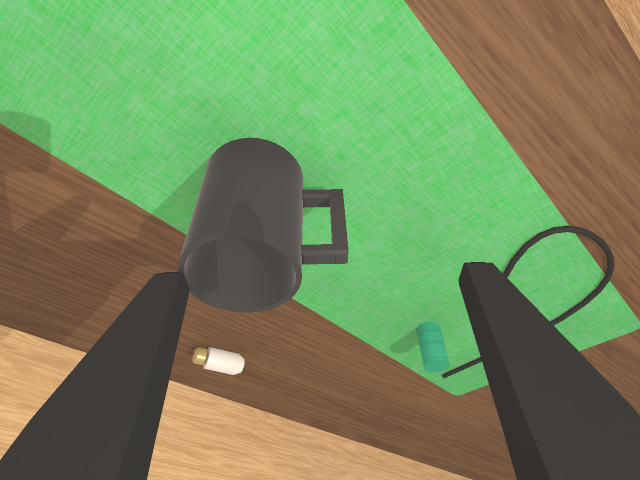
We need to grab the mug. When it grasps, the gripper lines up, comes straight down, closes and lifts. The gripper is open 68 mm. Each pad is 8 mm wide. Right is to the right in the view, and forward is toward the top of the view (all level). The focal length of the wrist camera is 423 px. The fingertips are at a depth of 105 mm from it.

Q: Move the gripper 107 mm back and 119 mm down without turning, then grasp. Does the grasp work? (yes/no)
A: yes

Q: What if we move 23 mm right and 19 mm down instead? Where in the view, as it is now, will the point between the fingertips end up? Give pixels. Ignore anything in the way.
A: [403, 223]

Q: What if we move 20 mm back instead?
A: [323, 322]
